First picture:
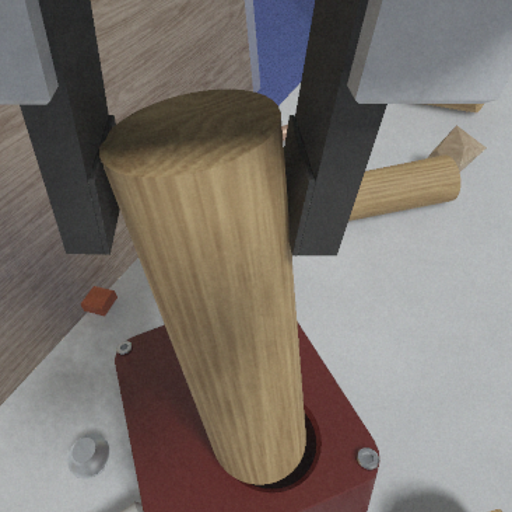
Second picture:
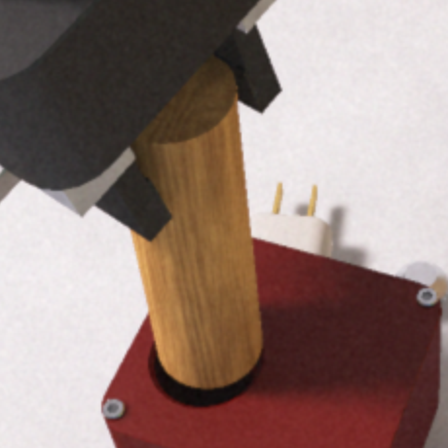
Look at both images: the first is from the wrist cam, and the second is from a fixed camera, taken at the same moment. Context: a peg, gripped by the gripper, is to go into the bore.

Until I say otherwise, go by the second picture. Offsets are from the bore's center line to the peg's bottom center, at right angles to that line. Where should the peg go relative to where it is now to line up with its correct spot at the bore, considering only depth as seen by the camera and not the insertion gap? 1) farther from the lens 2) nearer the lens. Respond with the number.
2

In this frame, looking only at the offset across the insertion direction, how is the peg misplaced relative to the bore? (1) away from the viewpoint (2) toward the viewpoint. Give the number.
1

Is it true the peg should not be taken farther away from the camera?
Yes

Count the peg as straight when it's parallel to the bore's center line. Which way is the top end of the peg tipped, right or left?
It's tipped right.

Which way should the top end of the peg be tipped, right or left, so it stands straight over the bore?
It should be tipped left.

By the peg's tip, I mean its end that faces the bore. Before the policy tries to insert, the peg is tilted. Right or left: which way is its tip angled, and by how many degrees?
Left, 2 degrees

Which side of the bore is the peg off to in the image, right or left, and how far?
Right, 2.1 mm

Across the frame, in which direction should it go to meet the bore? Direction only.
left
